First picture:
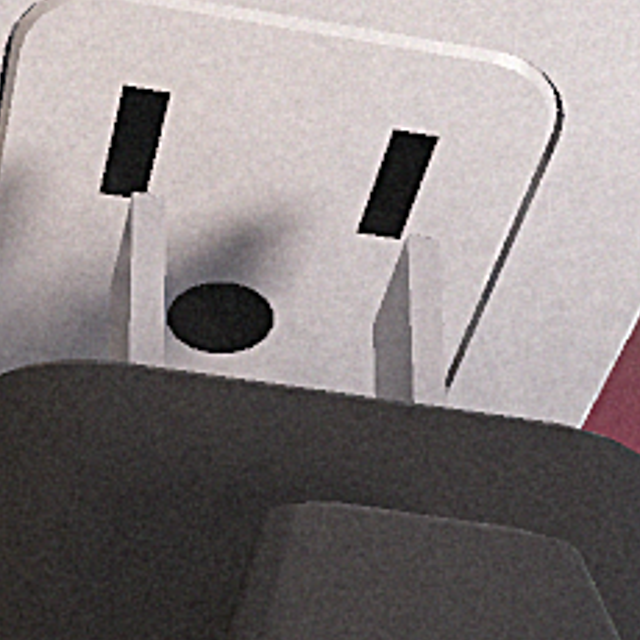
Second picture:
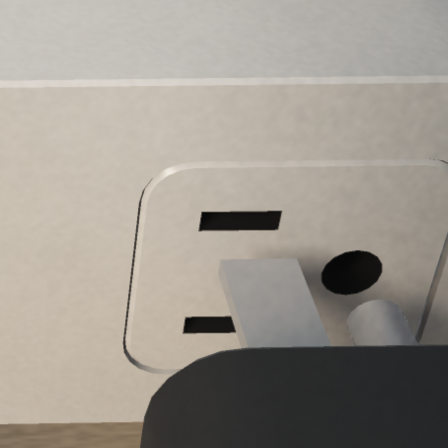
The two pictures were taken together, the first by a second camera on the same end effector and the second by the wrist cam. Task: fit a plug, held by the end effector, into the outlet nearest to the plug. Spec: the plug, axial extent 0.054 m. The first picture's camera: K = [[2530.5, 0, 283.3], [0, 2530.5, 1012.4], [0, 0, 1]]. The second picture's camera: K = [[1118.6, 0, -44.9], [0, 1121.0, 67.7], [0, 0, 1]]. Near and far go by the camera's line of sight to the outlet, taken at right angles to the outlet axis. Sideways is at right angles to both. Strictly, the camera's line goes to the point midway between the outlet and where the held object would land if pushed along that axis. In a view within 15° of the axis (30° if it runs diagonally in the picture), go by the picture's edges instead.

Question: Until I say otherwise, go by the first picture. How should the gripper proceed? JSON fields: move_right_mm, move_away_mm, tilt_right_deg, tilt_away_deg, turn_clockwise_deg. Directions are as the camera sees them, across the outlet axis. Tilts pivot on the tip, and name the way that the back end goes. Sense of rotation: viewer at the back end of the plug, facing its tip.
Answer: {"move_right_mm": -0.2, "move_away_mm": -0.1, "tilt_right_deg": 0, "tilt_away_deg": 0, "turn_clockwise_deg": 0}
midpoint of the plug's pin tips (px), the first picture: [249, 328]
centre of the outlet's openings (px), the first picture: [244, 239]
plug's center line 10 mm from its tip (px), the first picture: [250, 499]
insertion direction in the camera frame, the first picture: [-0.01, -0.91, 0.43]
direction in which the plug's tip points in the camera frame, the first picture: [-0.01, -0.91, 0.42]
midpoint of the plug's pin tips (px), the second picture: [304, 316]
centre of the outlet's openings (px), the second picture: [286, 273]
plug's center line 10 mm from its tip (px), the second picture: [340, 410]
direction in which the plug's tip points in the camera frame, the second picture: [-0.02, -0.55, 0.84]
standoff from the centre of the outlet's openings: 5.5 mm
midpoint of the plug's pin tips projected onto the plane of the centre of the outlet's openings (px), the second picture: [287, 271]
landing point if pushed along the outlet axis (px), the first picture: [249, 240]
